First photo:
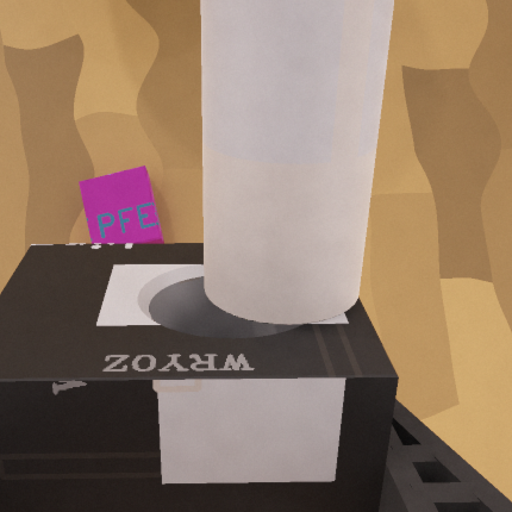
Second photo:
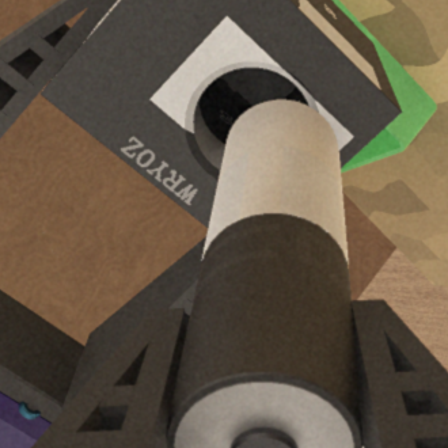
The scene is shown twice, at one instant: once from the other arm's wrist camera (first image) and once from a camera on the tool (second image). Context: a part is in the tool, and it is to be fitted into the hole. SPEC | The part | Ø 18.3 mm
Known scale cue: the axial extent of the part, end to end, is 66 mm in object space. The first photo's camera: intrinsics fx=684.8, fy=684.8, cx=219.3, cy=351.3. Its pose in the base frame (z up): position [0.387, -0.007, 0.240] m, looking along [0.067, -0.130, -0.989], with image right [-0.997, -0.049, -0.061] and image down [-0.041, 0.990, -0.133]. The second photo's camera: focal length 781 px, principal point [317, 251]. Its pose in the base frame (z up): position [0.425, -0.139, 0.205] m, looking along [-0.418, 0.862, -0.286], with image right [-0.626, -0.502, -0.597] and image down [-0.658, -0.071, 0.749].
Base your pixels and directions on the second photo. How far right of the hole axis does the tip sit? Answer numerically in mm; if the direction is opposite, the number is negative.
5
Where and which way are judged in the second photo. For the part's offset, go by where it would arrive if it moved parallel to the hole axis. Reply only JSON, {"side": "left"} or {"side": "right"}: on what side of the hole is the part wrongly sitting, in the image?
{"side": "right"}
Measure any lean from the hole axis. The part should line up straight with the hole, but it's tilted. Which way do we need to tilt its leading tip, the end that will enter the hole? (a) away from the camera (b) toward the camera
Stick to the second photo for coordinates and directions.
a
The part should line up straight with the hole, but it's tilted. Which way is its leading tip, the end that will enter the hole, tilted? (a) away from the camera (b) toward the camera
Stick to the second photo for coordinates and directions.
b
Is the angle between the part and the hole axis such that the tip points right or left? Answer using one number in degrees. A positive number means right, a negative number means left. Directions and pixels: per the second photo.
2
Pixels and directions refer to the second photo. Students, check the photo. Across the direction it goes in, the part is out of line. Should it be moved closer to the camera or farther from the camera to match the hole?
Closer
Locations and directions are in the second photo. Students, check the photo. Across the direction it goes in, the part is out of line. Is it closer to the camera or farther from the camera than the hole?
Farther
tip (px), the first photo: [280, 289]
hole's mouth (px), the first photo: [229, 295]
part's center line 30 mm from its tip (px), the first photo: [296, 9]
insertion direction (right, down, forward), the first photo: [0.00, 0.88, 0.48]
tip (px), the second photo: [282, 152]
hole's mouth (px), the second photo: [253, 128]
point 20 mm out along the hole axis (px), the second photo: [250, 181]
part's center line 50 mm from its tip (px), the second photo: [270, 347]
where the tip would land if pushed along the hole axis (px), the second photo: [282, 151]
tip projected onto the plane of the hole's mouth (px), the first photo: [280, 293]
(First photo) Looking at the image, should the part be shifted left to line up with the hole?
Yes
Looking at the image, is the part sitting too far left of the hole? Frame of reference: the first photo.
No
